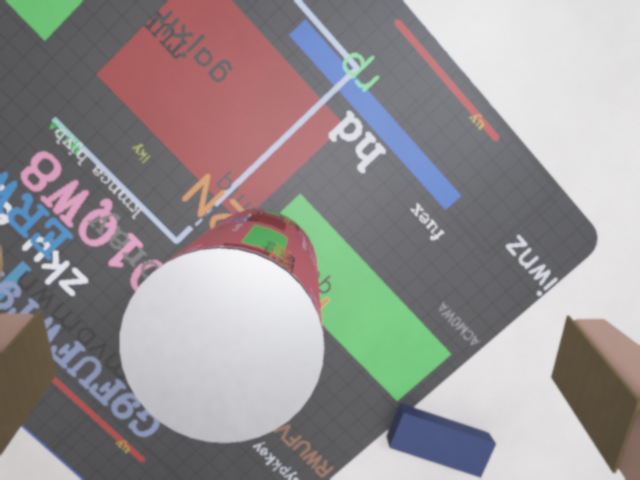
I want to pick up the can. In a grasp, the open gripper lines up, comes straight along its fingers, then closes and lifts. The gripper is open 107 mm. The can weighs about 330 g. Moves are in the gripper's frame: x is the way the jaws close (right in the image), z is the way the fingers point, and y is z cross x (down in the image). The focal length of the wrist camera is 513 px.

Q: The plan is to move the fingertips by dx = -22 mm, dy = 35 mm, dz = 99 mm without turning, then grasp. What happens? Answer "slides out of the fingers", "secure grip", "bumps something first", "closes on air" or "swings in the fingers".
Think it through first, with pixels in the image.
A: Open fingertips: (124, 269) and (384, 272)
Their height above the table: 74 mm
Way in: clear.
The fingers overlap it by 52 mm from their tips.
Width at the pads: 65 mm
Once gripped, the pads press on it head-on.
Weight: about 330 g
Center of mass: (245, 297)
The pads can hold that.
Answer: secure grip
